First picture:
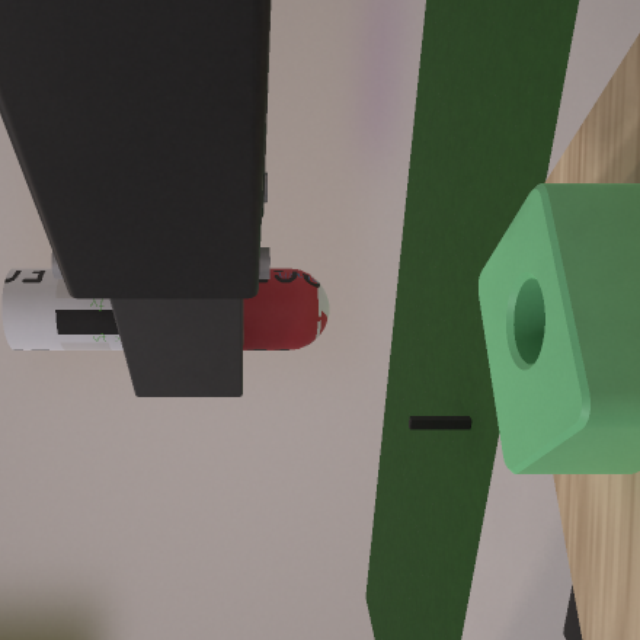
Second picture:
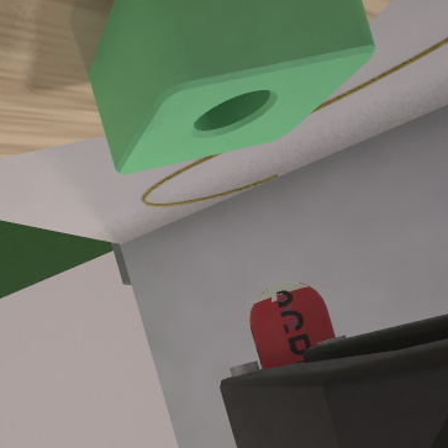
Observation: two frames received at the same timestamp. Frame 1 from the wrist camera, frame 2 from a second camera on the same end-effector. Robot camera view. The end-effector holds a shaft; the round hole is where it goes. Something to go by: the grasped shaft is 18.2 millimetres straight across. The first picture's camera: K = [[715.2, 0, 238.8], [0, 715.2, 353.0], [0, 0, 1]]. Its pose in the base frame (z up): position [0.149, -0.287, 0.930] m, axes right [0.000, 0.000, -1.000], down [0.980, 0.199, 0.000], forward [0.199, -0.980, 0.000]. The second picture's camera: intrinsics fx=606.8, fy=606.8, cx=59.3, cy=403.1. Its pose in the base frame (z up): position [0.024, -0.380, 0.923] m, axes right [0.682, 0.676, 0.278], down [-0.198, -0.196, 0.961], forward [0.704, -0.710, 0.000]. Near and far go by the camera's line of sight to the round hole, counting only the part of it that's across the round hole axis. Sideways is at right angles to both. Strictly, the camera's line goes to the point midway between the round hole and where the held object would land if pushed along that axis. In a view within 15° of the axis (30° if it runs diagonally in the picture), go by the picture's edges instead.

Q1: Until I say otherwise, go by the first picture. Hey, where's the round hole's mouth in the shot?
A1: (524, 321)

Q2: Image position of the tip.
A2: (328, 309)

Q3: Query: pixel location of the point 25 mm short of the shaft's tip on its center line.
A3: (215, 309)

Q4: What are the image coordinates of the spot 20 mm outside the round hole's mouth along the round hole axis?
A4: (434, 321)

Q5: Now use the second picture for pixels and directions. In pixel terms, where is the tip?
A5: (278, 284)

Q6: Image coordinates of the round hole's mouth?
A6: (232, 115)

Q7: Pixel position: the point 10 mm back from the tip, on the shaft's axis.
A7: (289, 323)

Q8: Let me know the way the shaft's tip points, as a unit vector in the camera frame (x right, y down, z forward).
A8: [-0.28, -0.96, 0.00]

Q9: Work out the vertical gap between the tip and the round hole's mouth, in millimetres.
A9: 43.7 mm

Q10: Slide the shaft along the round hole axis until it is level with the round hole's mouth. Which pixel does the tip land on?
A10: (228, 113)

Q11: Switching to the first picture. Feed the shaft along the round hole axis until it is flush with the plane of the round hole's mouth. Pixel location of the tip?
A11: (525, 309)

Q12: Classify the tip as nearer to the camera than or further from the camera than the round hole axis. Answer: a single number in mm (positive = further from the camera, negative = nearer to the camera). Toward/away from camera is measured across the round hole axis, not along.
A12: -0.7

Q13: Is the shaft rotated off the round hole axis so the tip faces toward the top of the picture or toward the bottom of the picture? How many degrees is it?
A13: 0 deg

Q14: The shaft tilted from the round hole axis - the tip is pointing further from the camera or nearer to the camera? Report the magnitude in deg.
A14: 0 deg

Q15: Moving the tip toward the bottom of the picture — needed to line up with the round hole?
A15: yes

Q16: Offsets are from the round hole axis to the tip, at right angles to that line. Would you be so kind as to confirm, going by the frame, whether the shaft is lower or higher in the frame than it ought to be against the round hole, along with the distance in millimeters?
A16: Higher, 2.6 mm

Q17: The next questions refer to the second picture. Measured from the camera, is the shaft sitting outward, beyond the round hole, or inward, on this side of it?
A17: Inward

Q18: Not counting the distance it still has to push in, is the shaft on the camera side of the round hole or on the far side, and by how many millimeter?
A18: On the camera side, 2.6 mm.

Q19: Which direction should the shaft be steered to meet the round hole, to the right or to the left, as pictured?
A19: It should be steered to the right.

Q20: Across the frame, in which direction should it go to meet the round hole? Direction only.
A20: right
